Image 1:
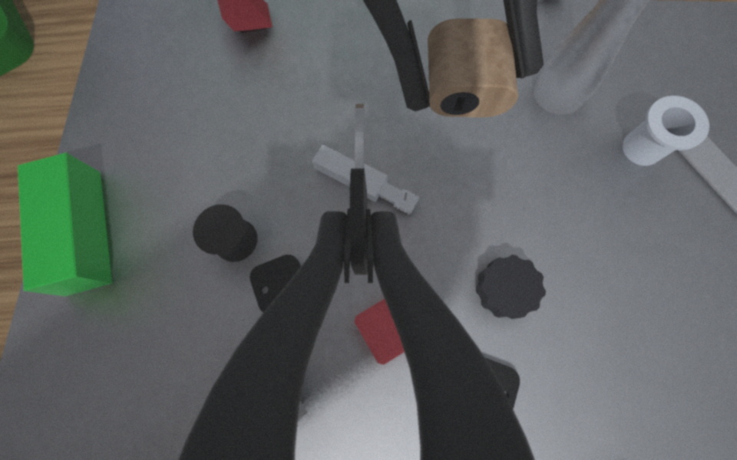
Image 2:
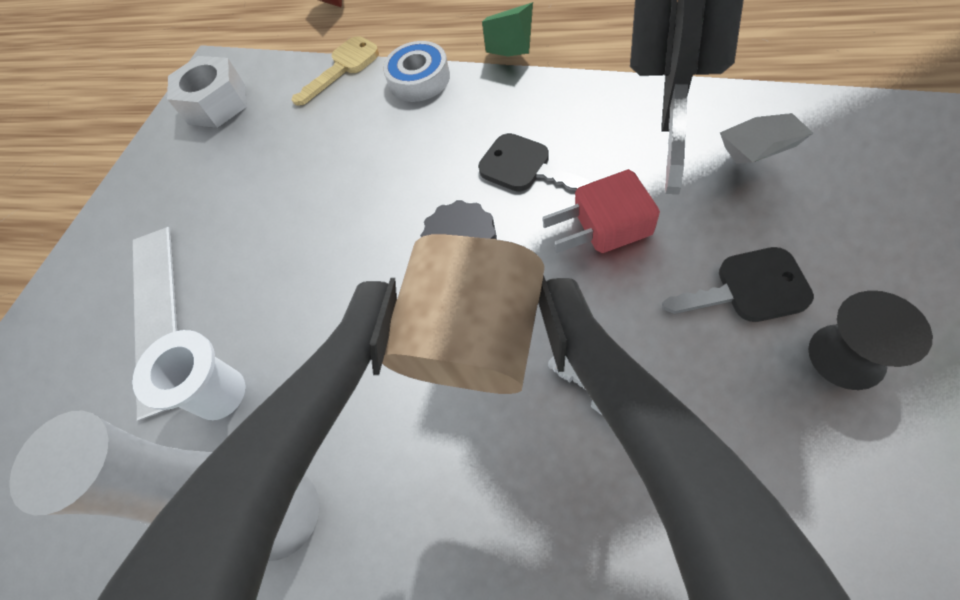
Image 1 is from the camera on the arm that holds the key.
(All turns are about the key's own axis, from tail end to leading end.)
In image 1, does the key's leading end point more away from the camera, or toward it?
away
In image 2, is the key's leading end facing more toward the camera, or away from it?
toward
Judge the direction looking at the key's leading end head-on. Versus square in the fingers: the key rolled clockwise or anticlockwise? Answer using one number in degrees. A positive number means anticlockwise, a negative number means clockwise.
-3
